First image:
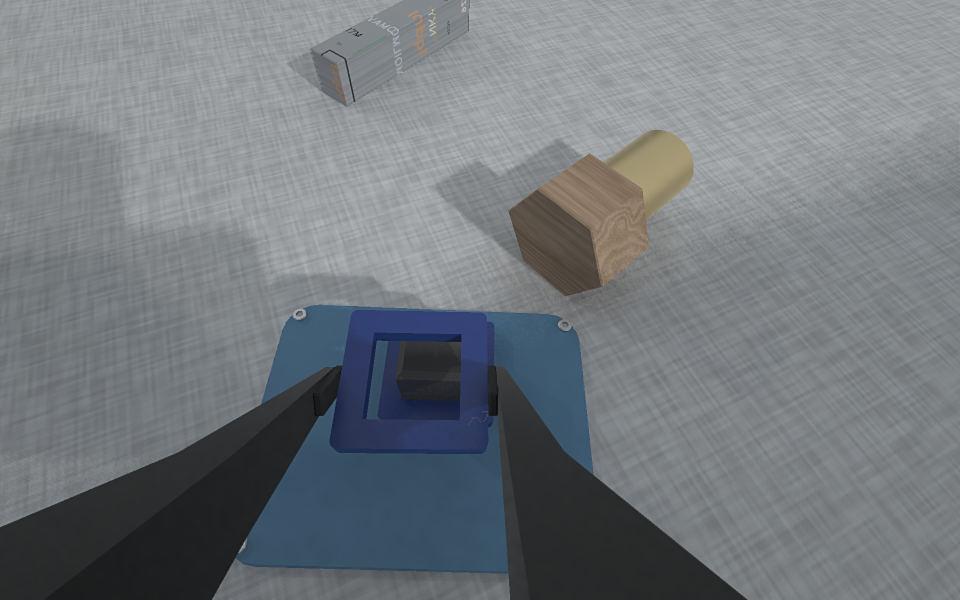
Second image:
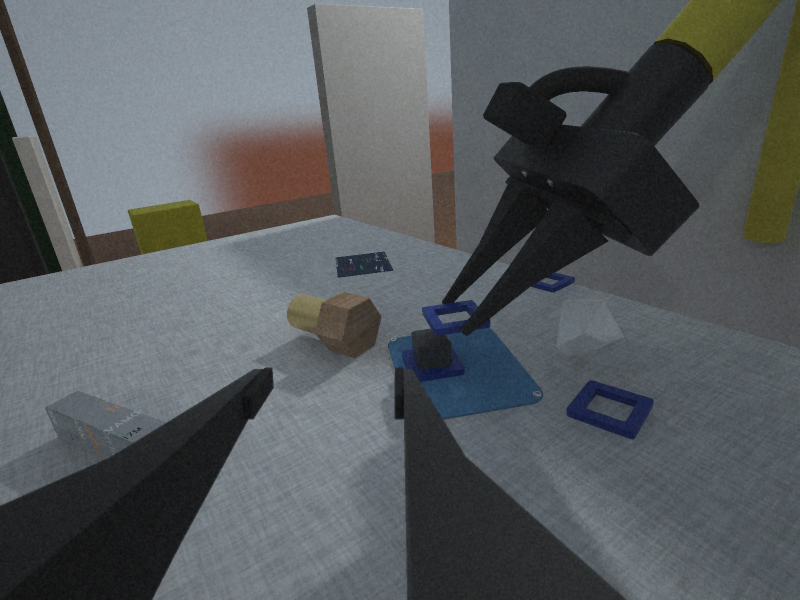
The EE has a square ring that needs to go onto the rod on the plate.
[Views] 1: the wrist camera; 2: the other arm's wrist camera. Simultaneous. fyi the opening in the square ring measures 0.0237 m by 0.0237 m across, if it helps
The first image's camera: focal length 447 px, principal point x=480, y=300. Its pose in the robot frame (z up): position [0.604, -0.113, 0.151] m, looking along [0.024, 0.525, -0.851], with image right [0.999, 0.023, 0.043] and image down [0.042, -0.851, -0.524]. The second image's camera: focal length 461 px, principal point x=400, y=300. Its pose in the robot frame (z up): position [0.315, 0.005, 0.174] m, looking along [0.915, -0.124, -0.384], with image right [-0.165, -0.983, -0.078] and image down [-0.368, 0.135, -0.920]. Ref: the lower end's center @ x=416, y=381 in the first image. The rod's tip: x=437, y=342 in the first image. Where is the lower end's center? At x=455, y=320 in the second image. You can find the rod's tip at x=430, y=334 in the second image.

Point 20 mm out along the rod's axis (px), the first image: x=434, y=309
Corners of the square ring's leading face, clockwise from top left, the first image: x=355, y=318, x=485, y=321, x=487, y=454, x=333, y=453
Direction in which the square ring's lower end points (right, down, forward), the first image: [-0.05, 0.52, 0.85]
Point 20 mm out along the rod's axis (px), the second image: x=428, y=308
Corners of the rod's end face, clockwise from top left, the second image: x=414, y=331, x=440, y=327, x=447, y=339, x=419, y=343
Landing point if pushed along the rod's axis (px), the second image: x=455, y=334
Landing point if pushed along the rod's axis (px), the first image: x=419, y=394

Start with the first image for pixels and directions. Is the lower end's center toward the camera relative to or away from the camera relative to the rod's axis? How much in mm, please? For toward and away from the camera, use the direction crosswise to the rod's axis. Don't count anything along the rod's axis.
Toward, 15.6 mm

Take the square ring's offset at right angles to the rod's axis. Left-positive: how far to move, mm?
-7.5 mm

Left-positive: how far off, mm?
7.5 mm
